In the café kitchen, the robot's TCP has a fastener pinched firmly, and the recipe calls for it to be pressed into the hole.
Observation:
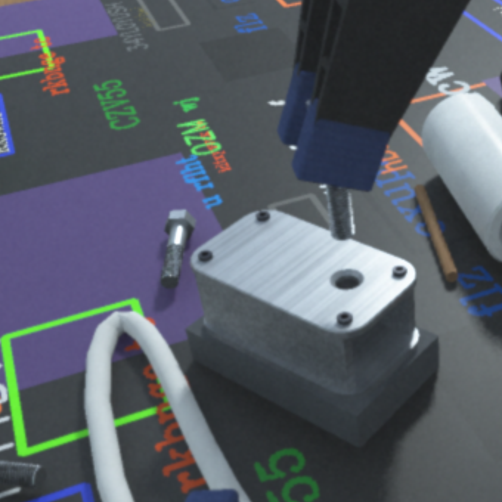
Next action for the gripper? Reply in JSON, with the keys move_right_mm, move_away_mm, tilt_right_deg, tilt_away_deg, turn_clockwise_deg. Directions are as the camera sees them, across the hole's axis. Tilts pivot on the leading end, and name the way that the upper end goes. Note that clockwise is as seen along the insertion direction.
{"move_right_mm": 0.0, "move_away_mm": 0.3, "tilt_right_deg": 0, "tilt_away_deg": 0, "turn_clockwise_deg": 0}
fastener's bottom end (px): [342, 234]
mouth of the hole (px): [346, 279]
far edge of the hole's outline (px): [346, 271]
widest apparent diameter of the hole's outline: 25 px
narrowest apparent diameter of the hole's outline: 15 px
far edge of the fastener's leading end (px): [341, 228]
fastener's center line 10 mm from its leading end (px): [339, 200]
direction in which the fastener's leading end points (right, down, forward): [0.04, 0.76, 0.65]
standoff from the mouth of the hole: 14.3 mm
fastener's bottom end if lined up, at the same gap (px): [342, 234]
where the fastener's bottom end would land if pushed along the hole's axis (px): [346, 279]
